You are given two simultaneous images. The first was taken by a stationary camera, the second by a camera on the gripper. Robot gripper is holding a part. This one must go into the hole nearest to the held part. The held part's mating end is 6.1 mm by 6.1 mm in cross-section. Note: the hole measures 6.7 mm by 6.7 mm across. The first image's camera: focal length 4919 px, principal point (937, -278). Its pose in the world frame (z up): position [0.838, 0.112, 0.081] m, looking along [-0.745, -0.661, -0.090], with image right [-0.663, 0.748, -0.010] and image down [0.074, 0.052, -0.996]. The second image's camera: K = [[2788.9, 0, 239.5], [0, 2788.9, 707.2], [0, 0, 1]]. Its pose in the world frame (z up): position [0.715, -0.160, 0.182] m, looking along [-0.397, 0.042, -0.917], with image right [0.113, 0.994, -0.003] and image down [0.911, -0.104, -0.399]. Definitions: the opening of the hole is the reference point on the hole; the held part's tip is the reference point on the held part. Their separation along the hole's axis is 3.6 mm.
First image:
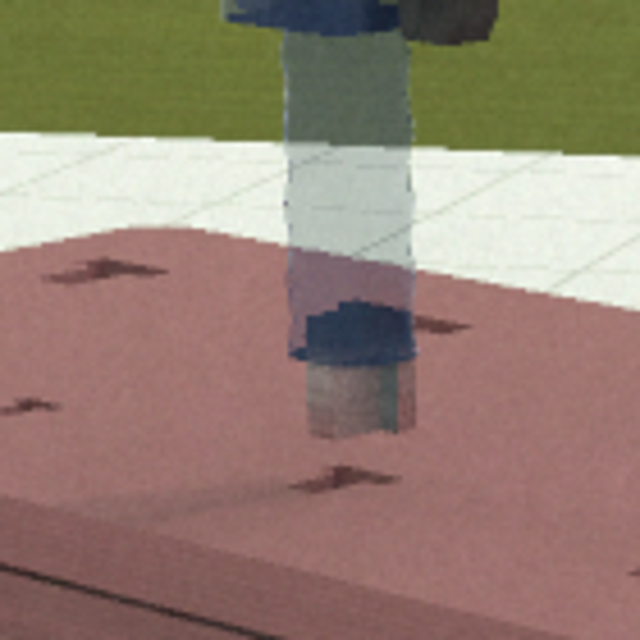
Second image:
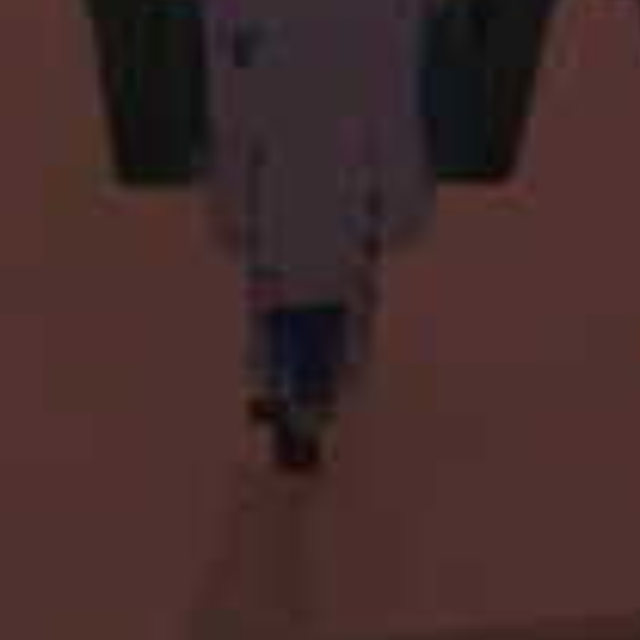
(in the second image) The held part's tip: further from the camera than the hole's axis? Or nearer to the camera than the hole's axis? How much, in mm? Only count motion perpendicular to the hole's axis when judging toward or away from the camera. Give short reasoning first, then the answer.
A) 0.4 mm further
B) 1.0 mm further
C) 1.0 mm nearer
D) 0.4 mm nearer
The second image: tip at (306, 399), hole at (295, 433)
The first image: tip at (354, 430), hole at (337, 481)
Let g be the gap along the axis, d the offset away from the second image's camera, and s the offset to the right in the second image
s ≈ 0.8 mm
In the second image it looks 2.6 mm out along the axis: 0.49 g + 0.87 d = 2.6
In the first image it looks 3.4 mm out along the axis: 0.97 g + 0.13 d - 0.2 s = 3.4
Solving: g = 3.5 mm, d = 1.0 mm
=> B
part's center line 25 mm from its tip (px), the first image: (346, 77)
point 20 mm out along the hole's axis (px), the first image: (331, 199)
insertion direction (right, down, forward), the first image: [0.01, 1.00, 0.09]
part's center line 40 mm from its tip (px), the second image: (319, 71)
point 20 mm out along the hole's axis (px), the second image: (299, 291)
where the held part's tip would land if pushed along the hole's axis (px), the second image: (305, 422)
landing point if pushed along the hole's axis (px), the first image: (355, 480)
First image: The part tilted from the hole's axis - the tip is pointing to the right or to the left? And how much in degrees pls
0°
